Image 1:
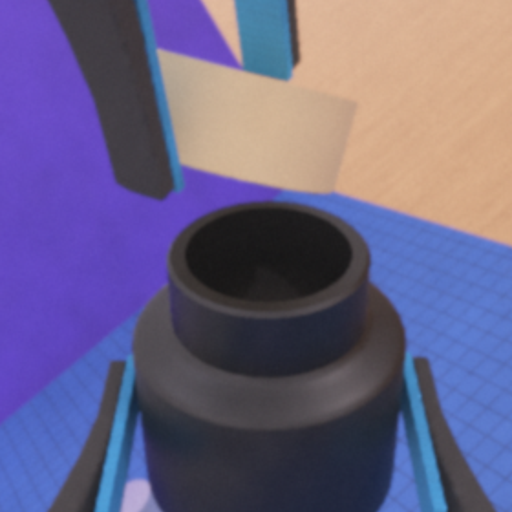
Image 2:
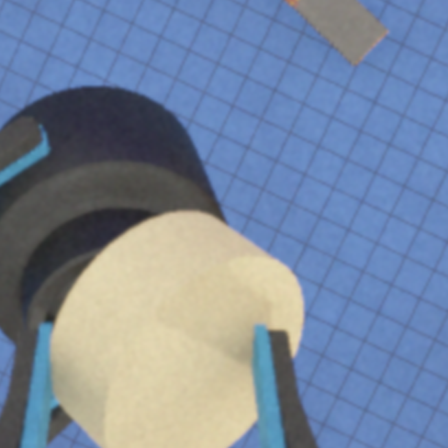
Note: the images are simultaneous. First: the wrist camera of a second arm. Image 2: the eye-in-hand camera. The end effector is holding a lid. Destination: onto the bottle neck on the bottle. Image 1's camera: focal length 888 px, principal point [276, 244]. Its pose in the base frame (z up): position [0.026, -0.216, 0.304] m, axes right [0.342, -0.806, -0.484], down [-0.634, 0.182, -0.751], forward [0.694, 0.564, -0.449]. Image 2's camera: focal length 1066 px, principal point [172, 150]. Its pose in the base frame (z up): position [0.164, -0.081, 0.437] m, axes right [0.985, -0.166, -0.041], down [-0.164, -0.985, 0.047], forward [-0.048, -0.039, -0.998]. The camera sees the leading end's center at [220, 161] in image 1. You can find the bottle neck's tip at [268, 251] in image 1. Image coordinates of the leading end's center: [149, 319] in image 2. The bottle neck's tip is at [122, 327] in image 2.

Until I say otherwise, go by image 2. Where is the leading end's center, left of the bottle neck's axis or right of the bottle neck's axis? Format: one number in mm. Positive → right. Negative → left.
5.4

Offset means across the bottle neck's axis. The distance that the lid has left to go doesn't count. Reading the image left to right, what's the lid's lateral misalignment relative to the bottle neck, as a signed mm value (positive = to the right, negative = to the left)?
+5.4 mm

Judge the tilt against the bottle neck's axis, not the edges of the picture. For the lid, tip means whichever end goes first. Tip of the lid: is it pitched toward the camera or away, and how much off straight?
Toward, 7°

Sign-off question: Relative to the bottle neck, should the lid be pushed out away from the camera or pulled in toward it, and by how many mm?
Out away from the camera, 11.5 mm

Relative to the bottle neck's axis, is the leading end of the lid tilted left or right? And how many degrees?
27° left
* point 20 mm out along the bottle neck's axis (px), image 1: [267, 155]
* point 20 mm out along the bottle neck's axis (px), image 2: [137, 396]
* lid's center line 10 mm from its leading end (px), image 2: [184, 348]
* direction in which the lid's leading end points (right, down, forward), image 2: [-0.61, -0.40, 0.68]
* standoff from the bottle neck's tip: 13.9 mm
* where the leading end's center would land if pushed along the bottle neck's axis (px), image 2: [138, 274]
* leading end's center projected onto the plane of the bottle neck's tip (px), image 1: [223, 225]

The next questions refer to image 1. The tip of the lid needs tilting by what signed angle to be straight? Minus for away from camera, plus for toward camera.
-23°
